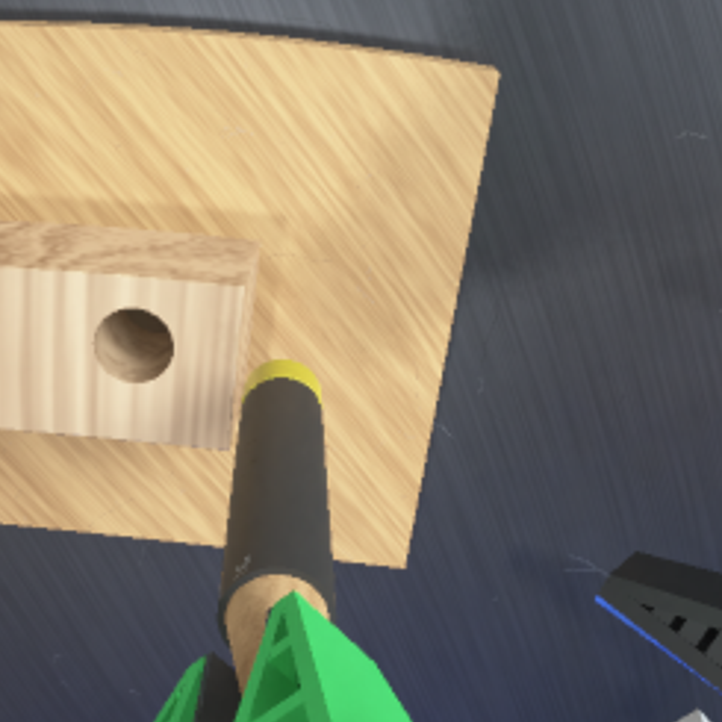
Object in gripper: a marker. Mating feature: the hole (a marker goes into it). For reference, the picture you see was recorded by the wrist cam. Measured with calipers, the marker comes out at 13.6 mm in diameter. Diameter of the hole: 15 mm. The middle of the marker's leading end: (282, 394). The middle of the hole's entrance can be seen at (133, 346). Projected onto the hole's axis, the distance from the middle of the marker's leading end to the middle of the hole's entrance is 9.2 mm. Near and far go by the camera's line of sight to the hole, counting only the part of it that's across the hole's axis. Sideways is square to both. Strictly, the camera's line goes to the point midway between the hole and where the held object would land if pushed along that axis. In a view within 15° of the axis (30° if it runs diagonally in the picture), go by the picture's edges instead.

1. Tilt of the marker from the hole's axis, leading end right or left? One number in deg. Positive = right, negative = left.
-2

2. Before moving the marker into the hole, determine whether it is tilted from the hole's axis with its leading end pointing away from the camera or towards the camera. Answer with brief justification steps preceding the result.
Leading end at (282, 394)
50 mm back along its center line: (278, 523)
If it were straight, that would be at (255, 546)
The difference has a component of 28.4 px towards the camera
At about 6.43 px/mm, that's 28.4 / 6.43 = 4.4 mm
Its tail end leans asin(4.4 / 50) = 5° that way, so its leading end points away from the camera
Final answer: Away
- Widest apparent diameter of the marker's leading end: 67 px
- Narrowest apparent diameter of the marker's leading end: 62 px
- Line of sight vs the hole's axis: 25°
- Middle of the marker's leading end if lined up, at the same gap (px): (123, 365)
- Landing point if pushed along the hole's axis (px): (285, 373)
